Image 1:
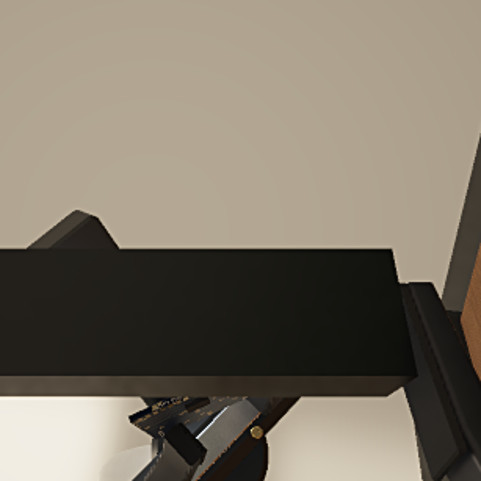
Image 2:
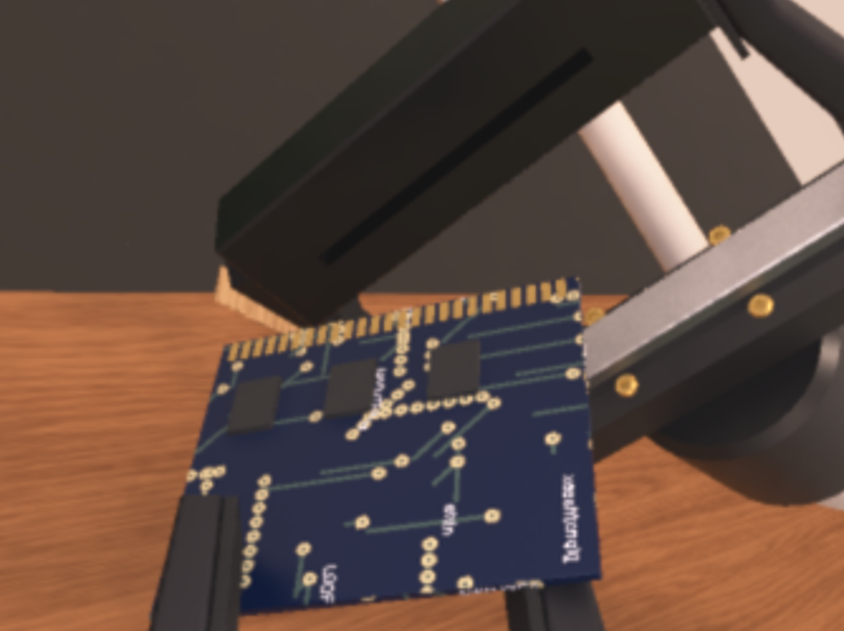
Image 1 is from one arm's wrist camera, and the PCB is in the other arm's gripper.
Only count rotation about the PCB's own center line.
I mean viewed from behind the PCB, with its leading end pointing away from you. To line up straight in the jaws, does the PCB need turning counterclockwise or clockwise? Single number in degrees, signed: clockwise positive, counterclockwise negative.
+21

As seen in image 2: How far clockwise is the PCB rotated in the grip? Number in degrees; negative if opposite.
-21

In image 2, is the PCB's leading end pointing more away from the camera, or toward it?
away

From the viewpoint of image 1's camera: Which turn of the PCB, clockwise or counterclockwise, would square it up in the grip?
counterclockwise
